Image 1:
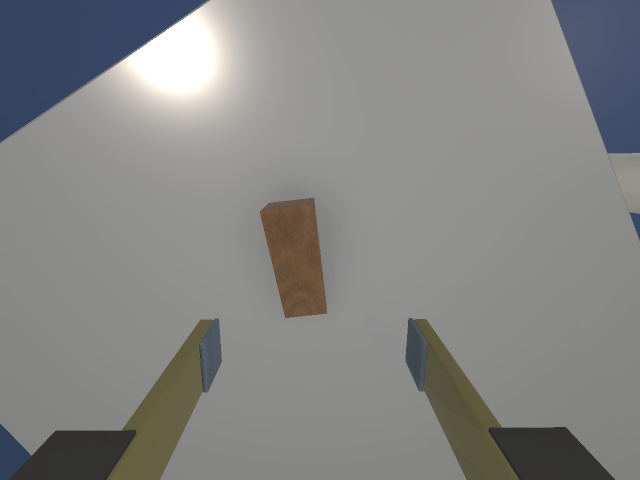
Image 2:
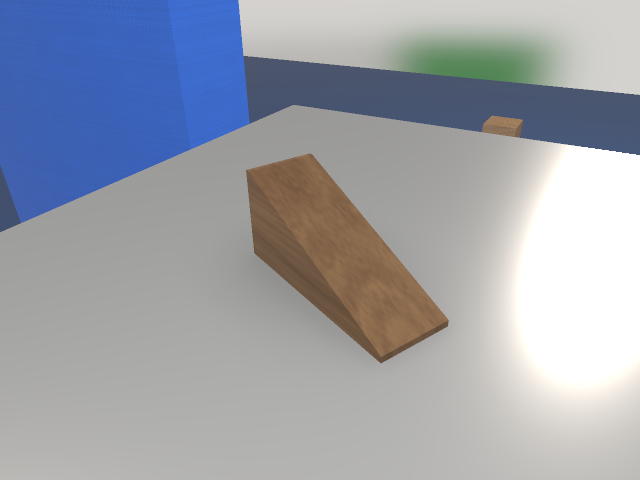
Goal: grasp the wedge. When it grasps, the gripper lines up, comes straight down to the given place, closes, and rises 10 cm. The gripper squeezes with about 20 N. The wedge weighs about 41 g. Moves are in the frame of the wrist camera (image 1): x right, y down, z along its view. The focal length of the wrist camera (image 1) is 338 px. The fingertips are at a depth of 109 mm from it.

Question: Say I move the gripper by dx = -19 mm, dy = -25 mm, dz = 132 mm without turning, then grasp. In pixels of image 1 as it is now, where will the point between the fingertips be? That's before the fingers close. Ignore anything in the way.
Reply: [291, 249]

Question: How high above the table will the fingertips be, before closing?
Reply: 12 mm

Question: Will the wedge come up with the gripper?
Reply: Yes

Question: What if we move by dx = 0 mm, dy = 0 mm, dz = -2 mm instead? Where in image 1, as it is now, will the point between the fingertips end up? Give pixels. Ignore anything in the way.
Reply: [313, 341]

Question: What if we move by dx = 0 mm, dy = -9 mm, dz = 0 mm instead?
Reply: [314, 311]

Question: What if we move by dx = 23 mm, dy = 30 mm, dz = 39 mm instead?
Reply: [367, 382]

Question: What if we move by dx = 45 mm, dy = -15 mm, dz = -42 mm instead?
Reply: [534, 325]

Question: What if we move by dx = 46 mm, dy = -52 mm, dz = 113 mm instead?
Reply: [387, 209]

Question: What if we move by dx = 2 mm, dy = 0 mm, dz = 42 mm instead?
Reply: [320, 312]

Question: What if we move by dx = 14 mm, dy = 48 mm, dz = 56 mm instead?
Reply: [345, 404]

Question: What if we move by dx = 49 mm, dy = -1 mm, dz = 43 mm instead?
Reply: [423, 308]
